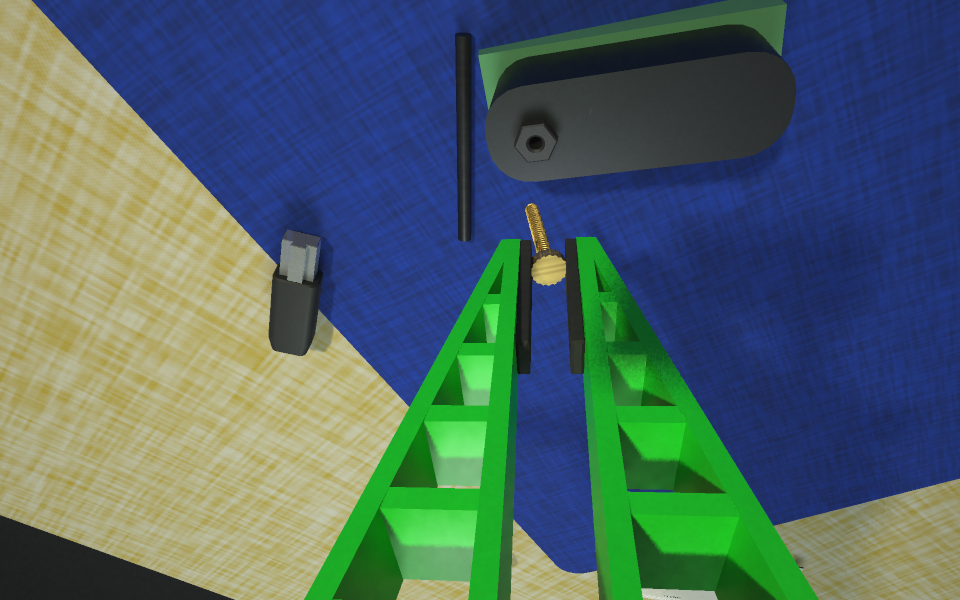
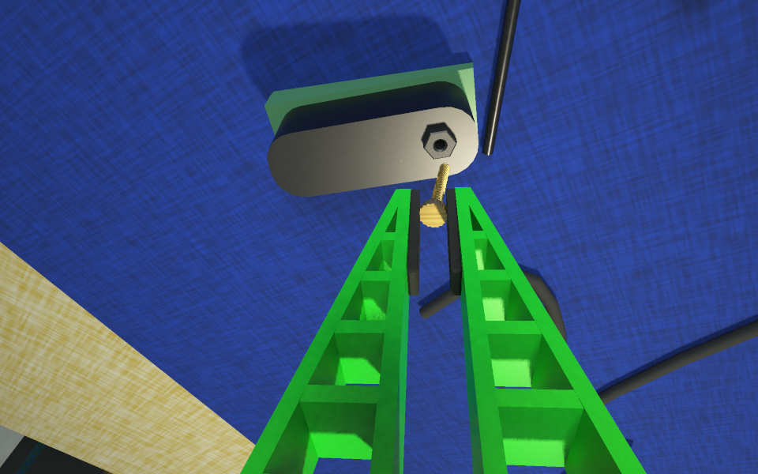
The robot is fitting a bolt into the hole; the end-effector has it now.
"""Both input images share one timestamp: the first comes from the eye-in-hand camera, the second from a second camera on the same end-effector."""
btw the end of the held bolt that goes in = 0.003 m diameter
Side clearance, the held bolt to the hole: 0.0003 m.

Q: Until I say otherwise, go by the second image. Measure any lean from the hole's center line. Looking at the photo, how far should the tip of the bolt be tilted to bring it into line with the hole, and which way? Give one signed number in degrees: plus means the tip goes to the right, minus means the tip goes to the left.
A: -11°

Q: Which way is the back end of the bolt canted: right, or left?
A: It's canted left.

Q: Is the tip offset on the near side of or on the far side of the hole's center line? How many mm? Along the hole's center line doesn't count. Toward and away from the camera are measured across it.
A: Near side, 5.0 mm
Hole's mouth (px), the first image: (535, 144)
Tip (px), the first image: (531, 208)
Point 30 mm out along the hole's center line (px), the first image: (527, 203)
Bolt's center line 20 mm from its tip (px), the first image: (545, 258)
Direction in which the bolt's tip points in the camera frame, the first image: [-0.07, -0.62, 0.78]
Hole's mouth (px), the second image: (440, 145)
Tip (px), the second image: (444, 167)
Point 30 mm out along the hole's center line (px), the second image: (448, 194)
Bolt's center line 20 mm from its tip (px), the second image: (435, 206)
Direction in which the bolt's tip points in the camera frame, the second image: [0.23, -0.61, 0.76]
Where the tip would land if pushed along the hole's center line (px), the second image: (438, 131)
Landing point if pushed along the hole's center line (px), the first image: (537, 162)

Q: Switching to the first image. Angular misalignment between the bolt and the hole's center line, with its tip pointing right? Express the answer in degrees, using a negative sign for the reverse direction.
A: -12
